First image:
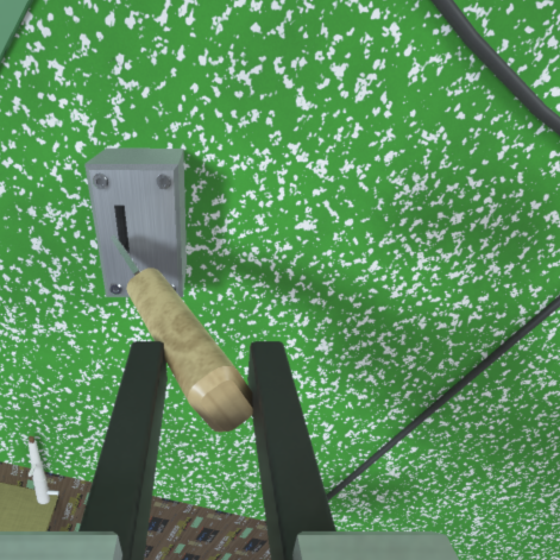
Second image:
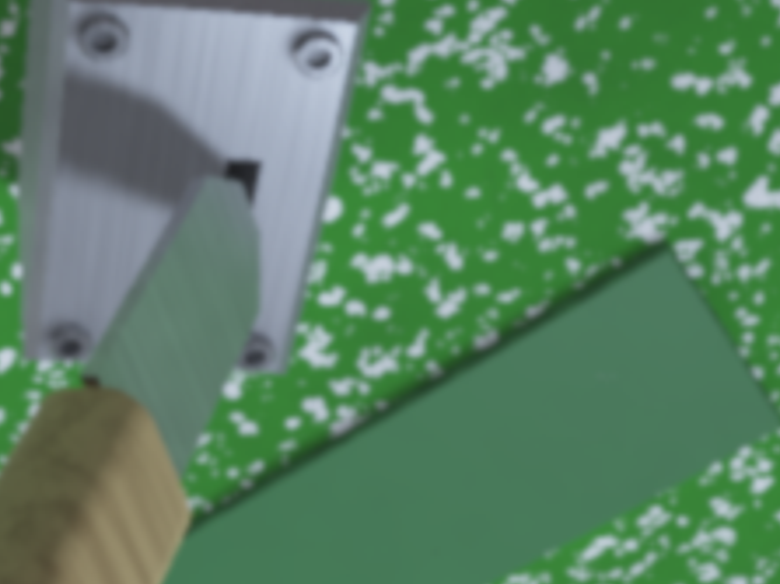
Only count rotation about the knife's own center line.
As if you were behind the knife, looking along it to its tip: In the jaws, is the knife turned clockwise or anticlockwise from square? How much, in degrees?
anticlockwise, 28°
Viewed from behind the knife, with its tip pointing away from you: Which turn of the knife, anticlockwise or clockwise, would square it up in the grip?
clockwise
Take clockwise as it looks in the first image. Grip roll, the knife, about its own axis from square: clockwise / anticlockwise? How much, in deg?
anticlockwise, 28°
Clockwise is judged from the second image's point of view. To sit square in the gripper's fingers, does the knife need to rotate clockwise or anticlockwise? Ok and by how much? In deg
clockwise, 28°
